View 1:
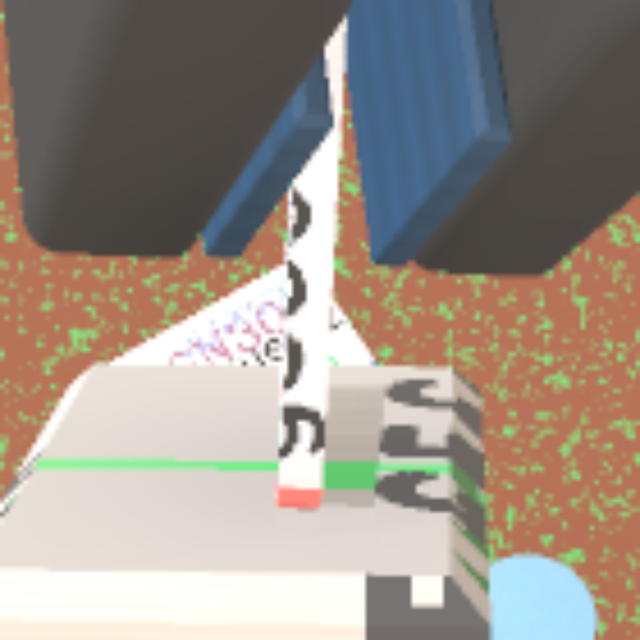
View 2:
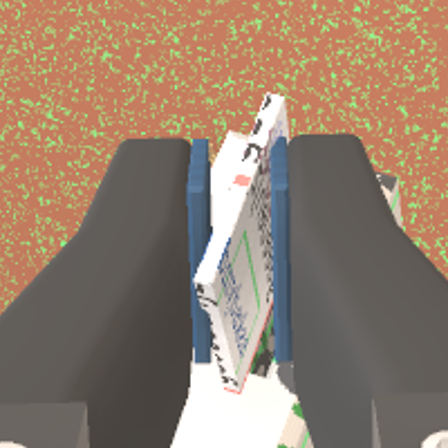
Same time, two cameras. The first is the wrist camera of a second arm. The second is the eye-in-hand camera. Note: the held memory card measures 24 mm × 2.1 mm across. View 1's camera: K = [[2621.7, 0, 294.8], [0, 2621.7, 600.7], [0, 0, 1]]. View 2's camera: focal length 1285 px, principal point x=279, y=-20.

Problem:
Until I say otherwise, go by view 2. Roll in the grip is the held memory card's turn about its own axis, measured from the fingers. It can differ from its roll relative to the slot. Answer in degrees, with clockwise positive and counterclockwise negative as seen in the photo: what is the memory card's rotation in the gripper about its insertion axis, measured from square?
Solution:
+19.8°
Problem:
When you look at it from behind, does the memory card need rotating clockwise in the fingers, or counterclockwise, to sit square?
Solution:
counterclockwise
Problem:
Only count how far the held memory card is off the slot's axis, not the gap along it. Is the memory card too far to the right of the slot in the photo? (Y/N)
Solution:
N
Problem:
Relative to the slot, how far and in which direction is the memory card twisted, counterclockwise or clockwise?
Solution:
It's twisted 3.3° counterclockwise.
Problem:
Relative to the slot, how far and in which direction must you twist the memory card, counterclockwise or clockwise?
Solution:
Twist it 3.3° clockwise.
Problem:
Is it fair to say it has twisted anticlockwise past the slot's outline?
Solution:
Yes
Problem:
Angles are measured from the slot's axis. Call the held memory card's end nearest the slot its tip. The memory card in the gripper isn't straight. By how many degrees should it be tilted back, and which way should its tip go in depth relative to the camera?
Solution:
1.6°, tip toward the camera
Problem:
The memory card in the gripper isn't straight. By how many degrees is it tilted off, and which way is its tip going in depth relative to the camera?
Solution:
1.6°, tip away from the camera
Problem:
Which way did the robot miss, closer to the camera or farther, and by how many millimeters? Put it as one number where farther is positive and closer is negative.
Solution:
-2.1 mm
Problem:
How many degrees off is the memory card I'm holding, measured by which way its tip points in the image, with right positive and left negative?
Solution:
-2.5°
